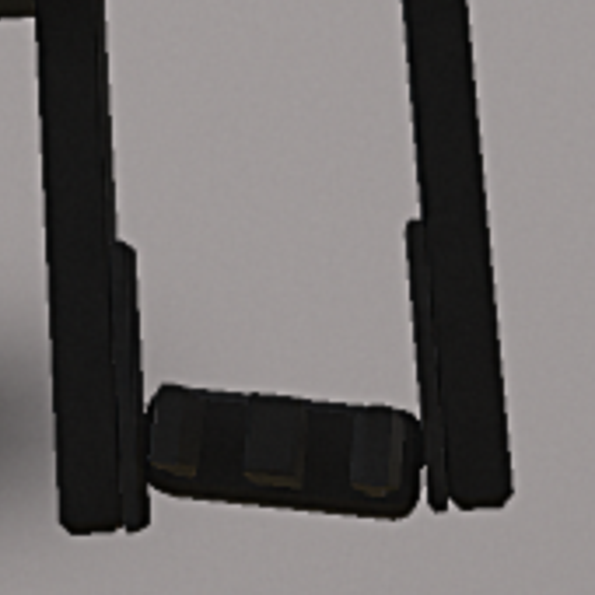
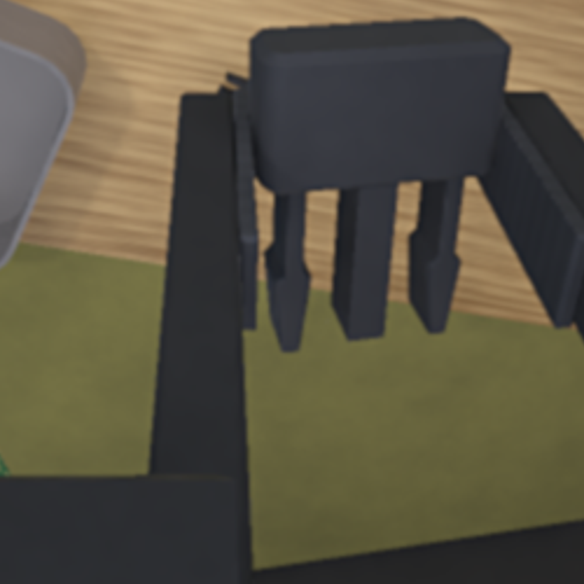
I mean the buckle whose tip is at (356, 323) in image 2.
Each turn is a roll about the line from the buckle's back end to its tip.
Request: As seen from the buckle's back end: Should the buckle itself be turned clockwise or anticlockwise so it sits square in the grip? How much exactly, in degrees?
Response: Clockwise, 9 degrees
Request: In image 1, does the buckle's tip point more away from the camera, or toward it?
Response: Toward
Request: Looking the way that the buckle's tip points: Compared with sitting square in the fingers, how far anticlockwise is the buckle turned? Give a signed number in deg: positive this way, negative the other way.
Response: 9
